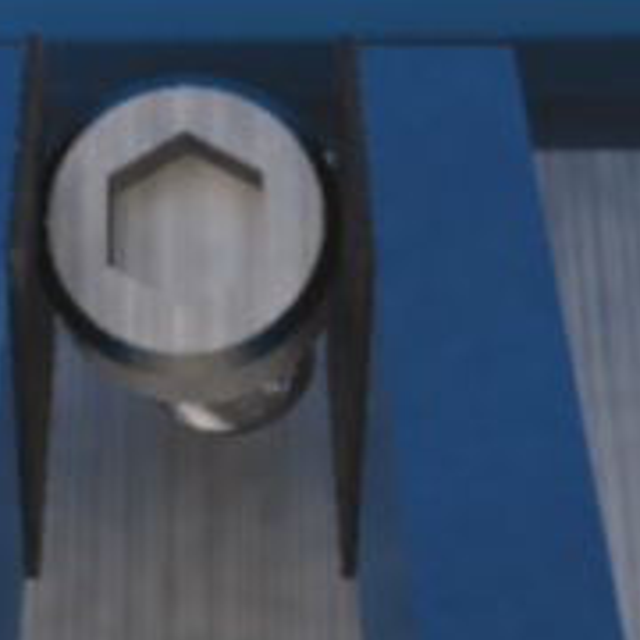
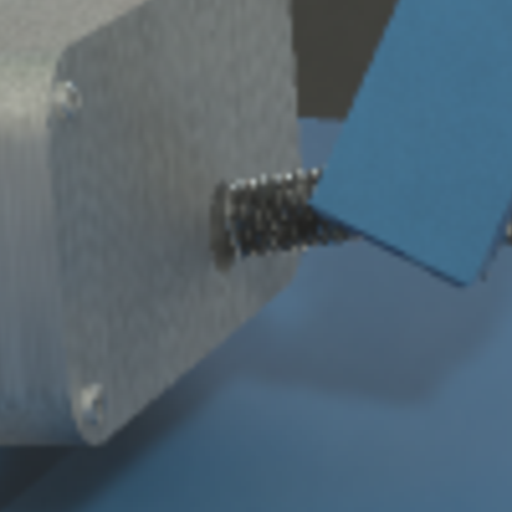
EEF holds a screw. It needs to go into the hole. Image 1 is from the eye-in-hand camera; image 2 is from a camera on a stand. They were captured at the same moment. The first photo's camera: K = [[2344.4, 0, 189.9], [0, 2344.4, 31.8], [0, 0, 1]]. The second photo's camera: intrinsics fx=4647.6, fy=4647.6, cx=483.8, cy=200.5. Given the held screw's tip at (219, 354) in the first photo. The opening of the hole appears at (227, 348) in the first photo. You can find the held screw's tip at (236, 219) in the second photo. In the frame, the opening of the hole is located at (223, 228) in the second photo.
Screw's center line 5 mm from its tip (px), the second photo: (274, 214)
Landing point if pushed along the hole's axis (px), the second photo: (223, 219)
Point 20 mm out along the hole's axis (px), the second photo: (378, 227)
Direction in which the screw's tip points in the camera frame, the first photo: [0.06, 0.33, 0.94]
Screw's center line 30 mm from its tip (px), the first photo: (190, 238)
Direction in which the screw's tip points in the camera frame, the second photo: [-0.96, 0.14, 0.24]
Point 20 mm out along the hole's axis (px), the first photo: (226, 231)
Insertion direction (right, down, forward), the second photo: [-0.97, 0.01, 0.25]

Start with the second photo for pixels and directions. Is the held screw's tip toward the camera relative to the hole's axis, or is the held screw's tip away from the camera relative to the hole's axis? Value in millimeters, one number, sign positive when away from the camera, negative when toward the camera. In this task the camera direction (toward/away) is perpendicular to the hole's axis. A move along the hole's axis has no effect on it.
0.3

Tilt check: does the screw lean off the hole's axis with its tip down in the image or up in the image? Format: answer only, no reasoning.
Down
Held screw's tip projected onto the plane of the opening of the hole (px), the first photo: (220, 362)

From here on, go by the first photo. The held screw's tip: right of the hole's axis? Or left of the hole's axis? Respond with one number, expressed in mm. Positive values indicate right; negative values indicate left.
-0.5
